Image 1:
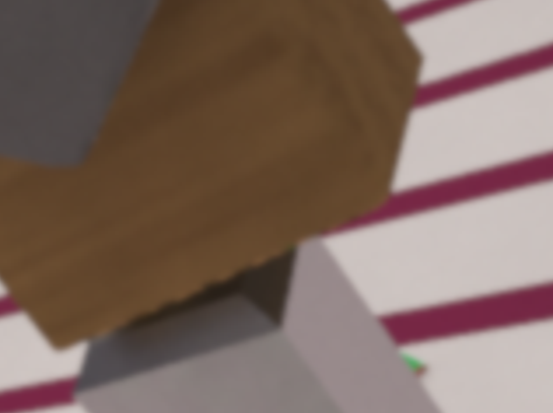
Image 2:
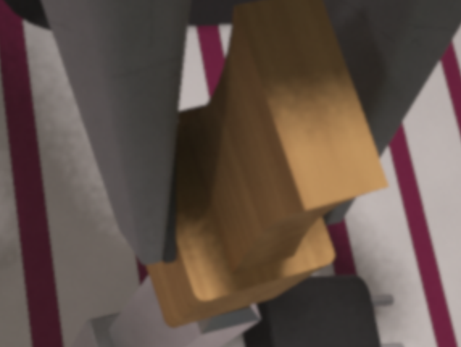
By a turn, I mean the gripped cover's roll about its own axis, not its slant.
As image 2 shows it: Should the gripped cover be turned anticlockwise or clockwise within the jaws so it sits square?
Clockwise

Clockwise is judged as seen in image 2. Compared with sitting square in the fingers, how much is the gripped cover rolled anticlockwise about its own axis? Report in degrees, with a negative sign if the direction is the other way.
2

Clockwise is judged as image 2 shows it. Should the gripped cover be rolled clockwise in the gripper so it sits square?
Yes
